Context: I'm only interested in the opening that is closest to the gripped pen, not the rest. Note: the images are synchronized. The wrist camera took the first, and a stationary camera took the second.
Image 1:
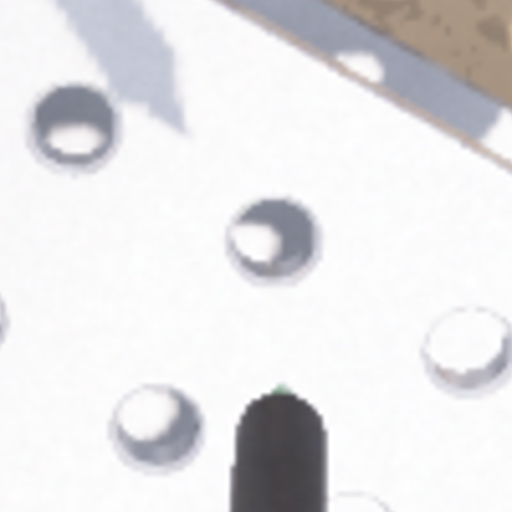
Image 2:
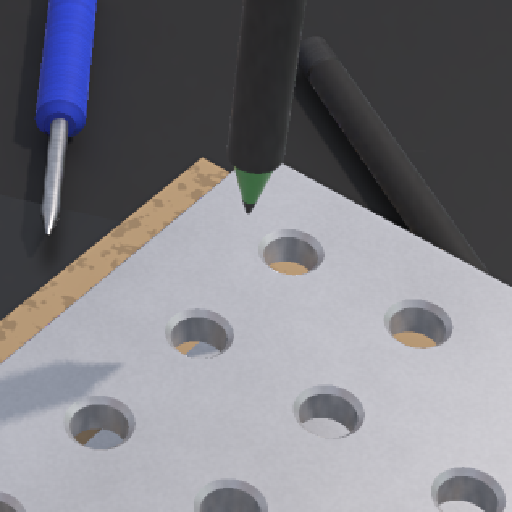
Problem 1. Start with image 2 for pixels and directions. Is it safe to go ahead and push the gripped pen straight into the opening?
Not yet. Tilt the gripped pen's rear end 3° away from the camera, pivoting on its leading end. Shift the gripped pen 5.5 mm left. Then push it straight in.
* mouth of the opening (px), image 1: (274, 242)
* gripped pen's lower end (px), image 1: (282, 384)
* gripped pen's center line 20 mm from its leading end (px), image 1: (279, 470)
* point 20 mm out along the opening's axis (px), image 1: (282, 303)
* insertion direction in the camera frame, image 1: [-0.01, -0.19, 0.98]
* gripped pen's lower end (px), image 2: (248, 211)
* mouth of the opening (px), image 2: (199, 333)
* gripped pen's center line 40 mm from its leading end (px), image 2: (273, 7)
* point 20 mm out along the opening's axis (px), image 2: (208, 242)
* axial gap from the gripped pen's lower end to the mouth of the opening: 27.6 mm
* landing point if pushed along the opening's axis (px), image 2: (233, 339)
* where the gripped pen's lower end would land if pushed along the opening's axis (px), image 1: (272, 290)
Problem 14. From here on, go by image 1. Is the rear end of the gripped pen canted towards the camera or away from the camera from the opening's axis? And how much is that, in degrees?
0°
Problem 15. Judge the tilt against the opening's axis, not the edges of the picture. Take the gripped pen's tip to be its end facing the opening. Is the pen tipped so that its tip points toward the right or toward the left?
Its tip points toward the right.
